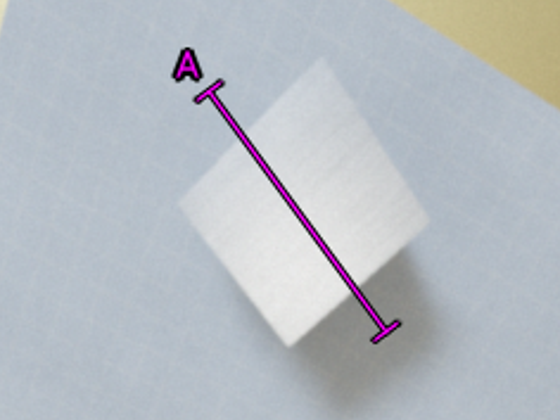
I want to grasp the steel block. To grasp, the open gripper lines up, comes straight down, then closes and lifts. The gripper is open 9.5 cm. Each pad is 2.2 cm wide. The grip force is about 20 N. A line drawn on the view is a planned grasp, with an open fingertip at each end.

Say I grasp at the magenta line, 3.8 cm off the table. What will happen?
It's held firmly, and lifts cleanly.
